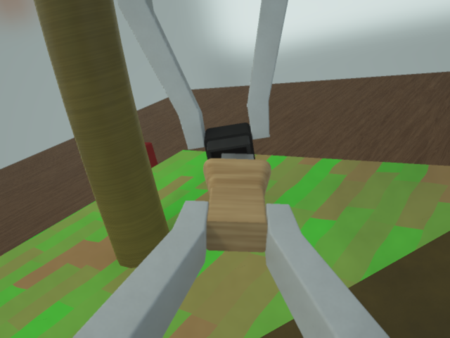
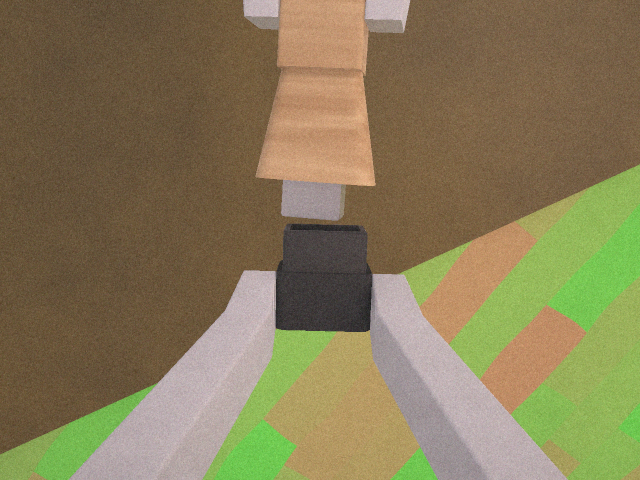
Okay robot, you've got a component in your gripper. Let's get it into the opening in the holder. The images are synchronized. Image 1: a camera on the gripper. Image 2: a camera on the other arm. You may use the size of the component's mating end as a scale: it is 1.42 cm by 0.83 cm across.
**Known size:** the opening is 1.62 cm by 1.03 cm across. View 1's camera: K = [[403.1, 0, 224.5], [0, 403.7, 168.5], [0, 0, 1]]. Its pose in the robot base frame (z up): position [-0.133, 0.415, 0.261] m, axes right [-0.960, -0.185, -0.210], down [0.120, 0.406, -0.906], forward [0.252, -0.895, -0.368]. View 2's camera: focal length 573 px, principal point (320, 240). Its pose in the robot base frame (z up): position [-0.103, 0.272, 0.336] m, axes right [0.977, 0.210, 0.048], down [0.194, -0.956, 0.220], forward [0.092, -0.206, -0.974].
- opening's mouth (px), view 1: (230, 160)
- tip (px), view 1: (237, 161)
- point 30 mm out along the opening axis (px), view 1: (231, 192)
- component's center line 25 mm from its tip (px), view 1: (236, 188)
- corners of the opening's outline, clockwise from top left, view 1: (211, 152), (246, 147), (249, 167), (214, 172)
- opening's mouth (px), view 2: (325, 227)
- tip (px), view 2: (312, 216)
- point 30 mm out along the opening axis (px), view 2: (328, 104)
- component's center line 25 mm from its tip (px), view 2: (319, 113)
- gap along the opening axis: 3 mm
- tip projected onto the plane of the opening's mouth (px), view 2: (312, 227)
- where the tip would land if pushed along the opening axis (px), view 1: (237, 159)
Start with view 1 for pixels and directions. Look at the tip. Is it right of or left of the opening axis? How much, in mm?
3 mm right
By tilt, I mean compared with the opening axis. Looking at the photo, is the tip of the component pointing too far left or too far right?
It's pointing too far right.
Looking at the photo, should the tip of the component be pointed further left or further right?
It should be pointed further left.
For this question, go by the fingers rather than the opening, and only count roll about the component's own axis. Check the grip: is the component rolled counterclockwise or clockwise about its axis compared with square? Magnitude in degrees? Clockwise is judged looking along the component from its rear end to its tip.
0.4° counterclockwise
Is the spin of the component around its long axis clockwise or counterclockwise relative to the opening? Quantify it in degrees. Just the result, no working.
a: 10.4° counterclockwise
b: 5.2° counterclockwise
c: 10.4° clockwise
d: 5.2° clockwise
c
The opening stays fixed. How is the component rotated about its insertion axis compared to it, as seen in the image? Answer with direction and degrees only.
clockwise 10.4 degrees
